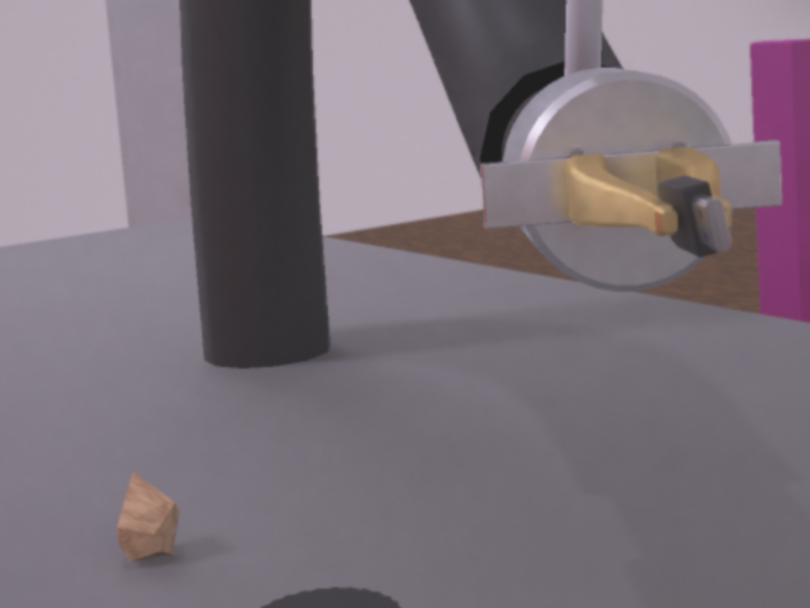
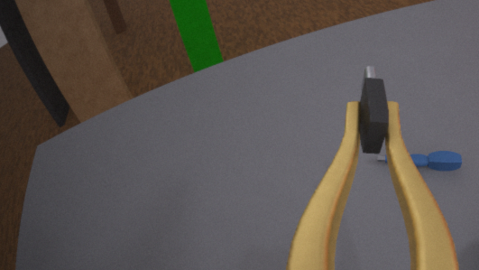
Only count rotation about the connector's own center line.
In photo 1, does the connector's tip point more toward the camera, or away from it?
Toward
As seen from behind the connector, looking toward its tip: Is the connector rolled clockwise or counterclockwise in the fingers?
Clockwise
